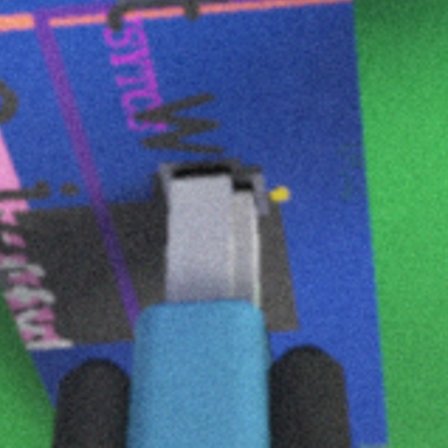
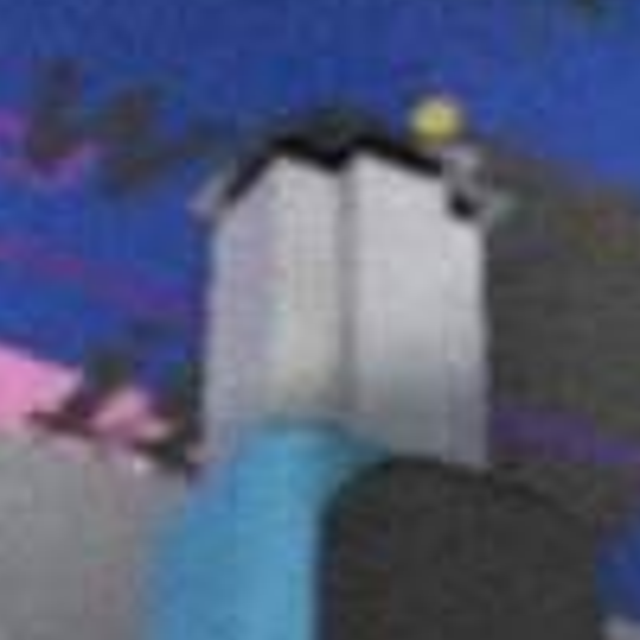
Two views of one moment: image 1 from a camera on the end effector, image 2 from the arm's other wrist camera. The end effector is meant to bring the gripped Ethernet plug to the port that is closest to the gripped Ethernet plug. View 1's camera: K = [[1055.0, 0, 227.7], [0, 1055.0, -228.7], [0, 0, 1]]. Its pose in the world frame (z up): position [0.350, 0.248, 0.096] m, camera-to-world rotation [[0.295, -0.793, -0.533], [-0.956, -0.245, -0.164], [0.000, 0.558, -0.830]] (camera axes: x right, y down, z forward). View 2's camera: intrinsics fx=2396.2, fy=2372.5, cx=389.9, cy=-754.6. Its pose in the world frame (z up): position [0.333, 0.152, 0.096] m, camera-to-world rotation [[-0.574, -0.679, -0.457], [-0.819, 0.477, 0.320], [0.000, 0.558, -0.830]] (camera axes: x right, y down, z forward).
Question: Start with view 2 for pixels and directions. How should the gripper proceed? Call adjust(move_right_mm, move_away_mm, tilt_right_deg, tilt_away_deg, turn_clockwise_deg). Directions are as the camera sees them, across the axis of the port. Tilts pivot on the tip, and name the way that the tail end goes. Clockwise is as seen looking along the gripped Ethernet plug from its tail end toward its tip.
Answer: adjust(0.1, 0.1, 0, 0, 0)
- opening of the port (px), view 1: [207, 197]
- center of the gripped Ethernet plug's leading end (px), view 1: [207, 207]
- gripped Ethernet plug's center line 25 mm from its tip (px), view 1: [203, 440]
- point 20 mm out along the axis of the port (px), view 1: [204, 374]
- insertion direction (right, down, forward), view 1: [0.00, -0.56, 0.83]
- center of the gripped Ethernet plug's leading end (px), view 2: [347, 224]
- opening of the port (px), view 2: [350, 202]
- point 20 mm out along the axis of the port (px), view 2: [344, 599]
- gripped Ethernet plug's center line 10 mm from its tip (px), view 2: [345, 411]
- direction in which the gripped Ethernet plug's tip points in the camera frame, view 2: [0.00, -0.56, 0.83]
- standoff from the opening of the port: 1 mm
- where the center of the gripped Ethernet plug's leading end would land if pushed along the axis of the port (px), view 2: [347, 202]
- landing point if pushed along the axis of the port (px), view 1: [207, 197]
